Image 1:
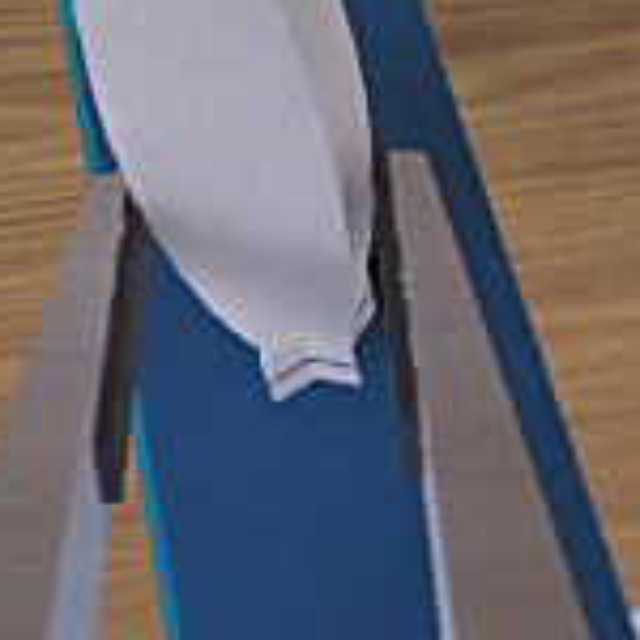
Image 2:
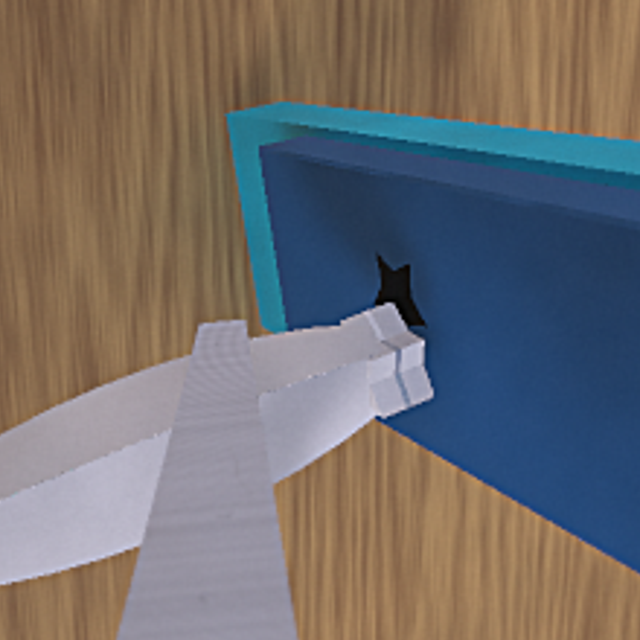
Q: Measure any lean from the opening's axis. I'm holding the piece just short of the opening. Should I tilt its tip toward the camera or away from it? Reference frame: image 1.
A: Away from the camera.
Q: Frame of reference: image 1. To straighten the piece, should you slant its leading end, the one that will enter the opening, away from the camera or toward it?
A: away
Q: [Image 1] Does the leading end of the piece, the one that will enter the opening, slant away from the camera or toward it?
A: toward
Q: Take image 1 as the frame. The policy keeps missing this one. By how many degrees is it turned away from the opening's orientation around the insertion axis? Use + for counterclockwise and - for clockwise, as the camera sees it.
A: -23°
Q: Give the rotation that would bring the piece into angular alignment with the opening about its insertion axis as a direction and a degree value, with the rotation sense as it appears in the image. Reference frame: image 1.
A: anticlockwise 23 deg
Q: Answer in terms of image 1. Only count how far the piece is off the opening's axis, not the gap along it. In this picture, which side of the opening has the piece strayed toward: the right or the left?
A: It has strayed toward the left.
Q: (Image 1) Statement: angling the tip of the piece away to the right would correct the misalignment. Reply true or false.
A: false
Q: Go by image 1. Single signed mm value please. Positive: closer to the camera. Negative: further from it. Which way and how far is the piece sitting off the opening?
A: 10.0
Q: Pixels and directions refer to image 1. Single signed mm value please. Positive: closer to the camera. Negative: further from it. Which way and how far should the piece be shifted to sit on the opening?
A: -10.0
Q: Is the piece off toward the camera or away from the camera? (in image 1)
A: toward the camera
